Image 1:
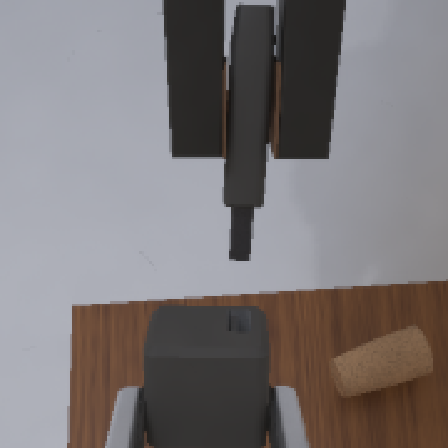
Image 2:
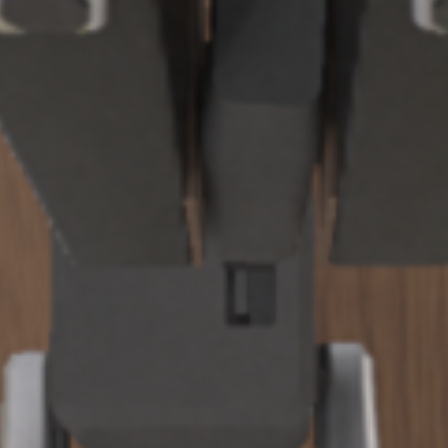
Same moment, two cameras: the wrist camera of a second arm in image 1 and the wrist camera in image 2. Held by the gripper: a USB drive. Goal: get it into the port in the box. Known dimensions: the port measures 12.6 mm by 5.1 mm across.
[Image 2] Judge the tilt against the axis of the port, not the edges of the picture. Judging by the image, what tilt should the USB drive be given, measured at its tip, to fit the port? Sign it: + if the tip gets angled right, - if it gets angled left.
2°

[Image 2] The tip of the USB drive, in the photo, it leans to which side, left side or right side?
left
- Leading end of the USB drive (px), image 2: (249, 208)
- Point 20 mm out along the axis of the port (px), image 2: (248, 213)
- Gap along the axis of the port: 15.4 mm
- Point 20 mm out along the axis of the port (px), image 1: (240, 234)
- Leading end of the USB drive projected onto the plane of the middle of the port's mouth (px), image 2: (251, 249)
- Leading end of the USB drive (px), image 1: (240, 252)

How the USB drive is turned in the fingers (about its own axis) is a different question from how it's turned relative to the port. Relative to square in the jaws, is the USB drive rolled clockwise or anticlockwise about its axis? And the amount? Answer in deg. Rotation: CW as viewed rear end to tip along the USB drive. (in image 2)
Clockwise, 3°
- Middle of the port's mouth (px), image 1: (239, 320)

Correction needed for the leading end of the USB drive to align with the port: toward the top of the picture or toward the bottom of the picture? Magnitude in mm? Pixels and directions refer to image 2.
Down, 1.7 mm

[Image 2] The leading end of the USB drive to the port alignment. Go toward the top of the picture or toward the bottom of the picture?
Down
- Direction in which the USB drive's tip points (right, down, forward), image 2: [-0.04, 0.14, 0.99]
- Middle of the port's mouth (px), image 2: (250, 266)
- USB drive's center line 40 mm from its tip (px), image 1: (253, 56)
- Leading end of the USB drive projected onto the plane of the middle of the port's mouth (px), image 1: (239, 317)

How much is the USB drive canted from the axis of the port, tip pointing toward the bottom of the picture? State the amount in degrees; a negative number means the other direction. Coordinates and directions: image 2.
1

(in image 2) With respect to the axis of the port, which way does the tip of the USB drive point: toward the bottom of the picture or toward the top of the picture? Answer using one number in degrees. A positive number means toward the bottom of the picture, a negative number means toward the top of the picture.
1
